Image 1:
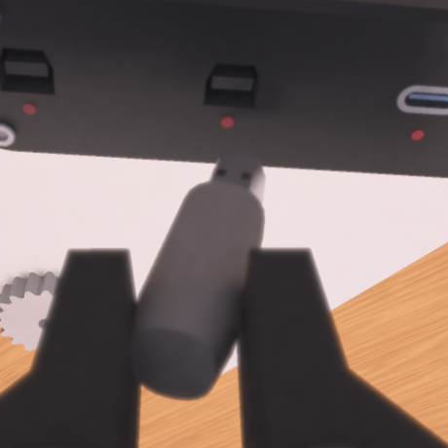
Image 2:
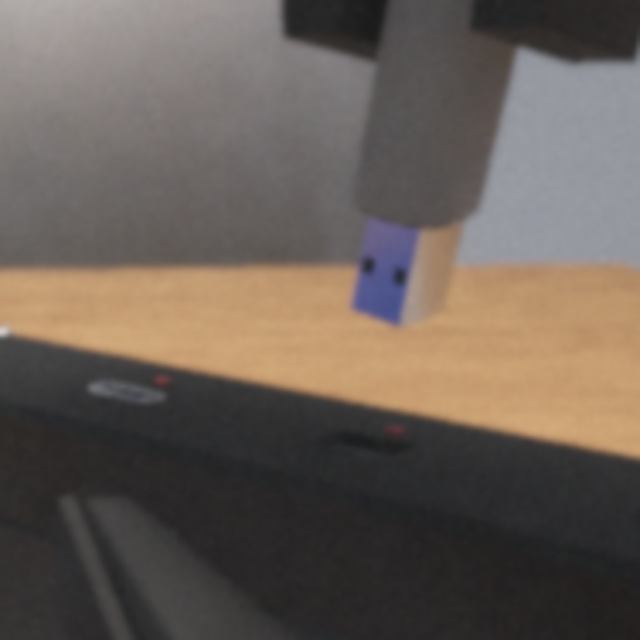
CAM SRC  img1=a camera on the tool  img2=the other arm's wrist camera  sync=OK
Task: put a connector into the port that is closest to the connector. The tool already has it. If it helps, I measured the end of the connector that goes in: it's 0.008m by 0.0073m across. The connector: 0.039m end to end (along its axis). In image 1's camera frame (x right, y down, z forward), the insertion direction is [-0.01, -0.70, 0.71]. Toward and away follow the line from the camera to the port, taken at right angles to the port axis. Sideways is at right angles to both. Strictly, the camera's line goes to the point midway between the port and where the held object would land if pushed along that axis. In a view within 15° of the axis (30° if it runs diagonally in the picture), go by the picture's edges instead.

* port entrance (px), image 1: (232, 86)
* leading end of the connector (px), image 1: (239, 176)
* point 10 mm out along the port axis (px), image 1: (236, 124)
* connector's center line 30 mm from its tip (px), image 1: (191, 309)
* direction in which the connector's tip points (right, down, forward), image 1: [0.23, -0.55, 0.80]
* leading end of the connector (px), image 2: (391, 309)
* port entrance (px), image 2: (358, 444)
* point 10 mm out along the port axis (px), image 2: (362, 352)
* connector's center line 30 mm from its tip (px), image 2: (450, 34)
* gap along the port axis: 13.5 mm
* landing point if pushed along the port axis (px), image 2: (386, 430)
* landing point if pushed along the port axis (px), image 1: (234, 122)

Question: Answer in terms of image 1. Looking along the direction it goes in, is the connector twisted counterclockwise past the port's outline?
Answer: Yes.

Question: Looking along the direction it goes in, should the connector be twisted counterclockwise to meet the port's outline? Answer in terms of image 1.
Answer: No.

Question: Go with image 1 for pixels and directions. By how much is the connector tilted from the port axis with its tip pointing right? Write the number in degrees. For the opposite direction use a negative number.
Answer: +13

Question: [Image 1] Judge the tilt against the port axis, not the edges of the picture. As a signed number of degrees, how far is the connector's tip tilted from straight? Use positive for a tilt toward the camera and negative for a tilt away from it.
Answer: -12°

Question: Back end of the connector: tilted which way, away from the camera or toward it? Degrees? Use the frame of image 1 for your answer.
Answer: Toward the camera, 12°

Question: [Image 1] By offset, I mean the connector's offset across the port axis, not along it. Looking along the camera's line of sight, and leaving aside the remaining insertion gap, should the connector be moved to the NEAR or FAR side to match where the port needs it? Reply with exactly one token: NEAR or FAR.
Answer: NEAR

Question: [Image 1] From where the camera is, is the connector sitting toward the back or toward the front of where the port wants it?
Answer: back

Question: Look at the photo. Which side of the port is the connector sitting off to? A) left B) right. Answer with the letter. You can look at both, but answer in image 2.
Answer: B

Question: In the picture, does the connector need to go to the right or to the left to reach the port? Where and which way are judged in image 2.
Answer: It needs to go to the left.

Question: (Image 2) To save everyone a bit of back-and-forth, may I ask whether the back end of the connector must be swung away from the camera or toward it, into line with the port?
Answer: Away

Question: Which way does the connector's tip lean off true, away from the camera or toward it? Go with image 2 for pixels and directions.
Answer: Away
